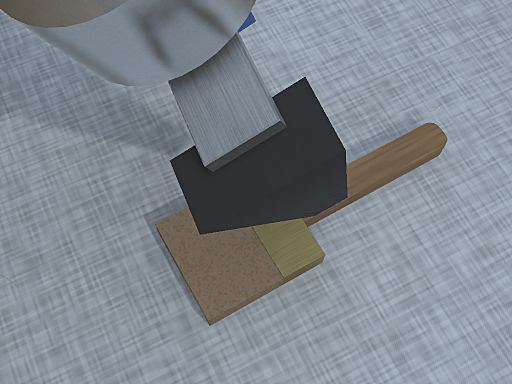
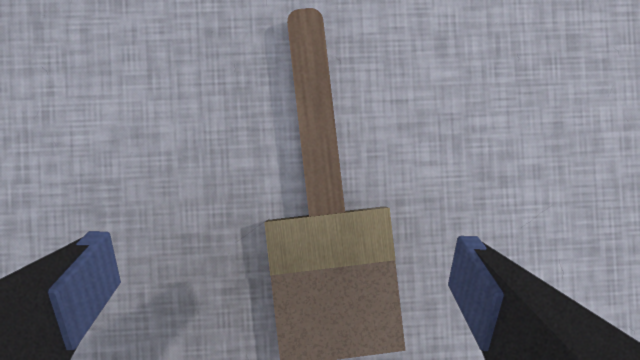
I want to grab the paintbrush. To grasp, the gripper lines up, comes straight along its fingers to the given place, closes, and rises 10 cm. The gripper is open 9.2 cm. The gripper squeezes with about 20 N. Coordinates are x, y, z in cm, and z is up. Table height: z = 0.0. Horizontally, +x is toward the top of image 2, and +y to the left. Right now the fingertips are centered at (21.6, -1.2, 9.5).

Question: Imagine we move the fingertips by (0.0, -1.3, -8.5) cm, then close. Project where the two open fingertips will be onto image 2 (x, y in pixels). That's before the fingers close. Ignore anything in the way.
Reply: (228, 224) and (413, 227)

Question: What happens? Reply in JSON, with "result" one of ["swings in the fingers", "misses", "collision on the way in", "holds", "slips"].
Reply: {"result": "holds"}

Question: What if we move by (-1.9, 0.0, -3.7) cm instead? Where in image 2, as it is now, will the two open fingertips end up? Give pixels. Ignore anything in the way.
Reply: (165, 292) and (415, 293)

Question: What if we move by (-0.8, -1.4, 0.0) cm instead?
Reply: (168, 286) and (501, 289)

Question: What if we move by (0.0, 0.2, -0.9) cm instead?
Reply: (124, 252) and (434, 255)

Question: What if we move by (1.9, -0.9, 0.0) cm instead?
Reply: (150, 187) and (482, 192)
